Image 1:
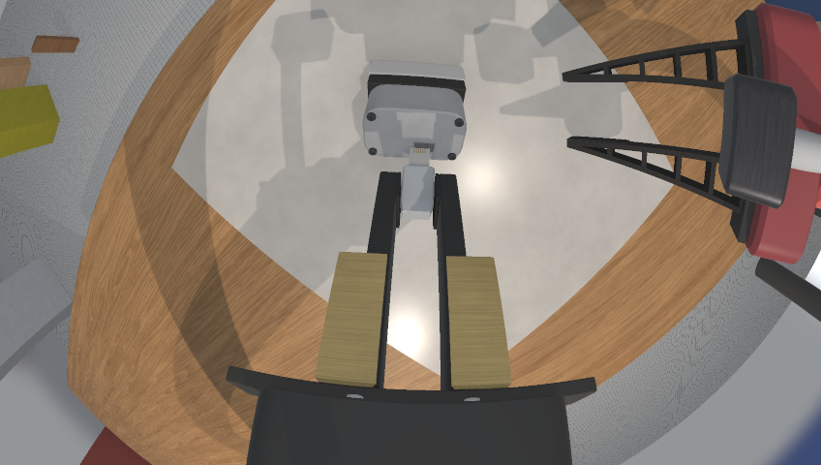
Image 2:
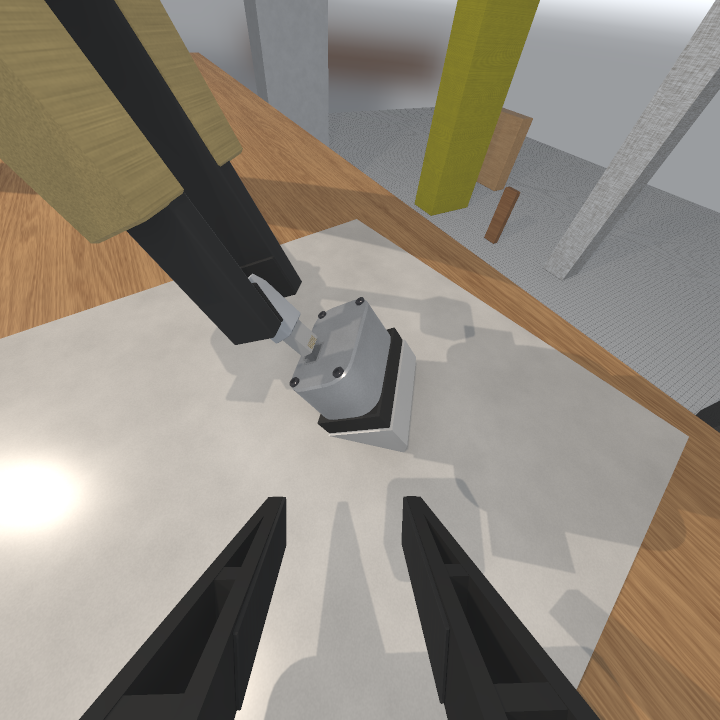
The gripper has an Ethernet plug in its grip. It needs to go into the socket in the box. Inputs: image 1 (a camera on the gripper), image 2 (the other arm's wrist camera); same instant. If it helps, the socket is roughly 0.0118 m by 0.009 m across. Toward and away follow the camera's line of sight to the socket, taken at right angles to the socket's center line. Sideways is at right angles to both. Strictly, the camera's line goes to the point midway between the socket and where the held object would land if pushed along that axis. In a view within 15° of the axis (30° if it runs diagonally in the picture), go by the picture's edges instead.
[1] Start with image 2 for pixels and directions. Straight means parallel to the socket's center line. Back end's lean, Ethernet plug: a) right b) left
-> b
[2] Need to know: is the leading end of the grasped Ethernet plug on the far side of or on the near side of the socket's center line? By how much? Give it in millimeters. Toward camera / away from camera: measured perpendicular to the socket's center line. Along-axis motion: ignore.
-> far side, 3 mm
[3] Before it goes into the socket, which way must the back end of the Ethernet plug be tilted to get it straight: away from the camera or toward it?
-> The back end must be tilted 7° toward the camera.
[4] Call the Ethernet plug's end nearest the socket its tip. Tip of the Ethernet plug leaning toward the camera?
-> Yes
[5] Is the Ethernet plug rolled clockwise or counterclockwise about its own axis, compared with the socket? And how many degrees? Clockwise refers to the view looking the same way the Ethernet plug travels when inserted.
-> counterclockwise, 2 degrees
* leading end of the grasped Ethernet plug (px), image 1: (419, 151)
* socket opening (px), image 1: (424, 147)
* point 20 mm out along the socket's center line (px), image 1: (424, 170)
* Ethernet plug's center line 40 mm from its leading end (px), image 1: (416, 209)
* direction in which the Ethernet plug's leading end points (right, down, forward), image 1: [0.06, -0.90, 0.43]
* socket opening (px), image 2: (314, 353)
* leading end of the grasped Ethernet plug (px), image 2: (310, 347)
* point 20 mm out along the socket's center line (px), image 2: (288, 326)
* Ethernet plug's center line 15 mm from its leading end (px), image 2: (289, 328)
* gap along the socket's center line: 2 mm
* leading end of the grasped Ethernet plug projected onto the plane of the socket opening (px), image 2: (313, 350)
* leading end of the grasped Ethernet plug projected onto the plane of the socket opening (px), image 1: (419, 148)
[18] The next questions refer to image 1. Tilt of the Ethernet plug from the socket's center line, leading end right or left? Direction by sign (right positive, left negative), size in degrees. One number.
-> 2
